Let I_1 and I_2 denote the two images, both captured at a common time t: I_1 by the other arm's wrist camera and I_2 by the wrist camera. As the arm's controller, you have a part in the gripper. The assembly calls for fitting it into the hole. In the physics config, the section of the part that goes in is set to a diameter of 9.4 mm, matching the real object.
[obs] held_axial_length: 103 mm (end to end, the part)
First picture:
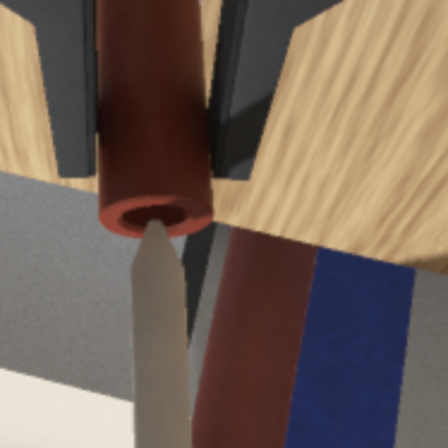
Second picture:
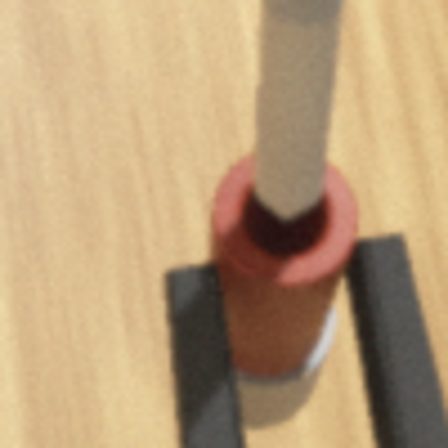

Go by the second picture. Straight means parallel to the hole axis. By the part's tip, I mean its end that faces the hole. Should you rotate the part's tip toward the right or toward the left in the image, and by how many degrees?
Toward the left, 4°
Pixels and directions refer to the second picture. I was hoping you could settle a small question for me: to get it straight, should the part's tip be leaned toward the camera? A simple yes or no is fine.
No
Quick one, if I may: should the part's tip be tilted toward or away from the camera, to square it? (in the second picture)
Away
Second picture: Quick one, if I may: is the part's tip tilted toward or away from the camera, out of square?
Toward
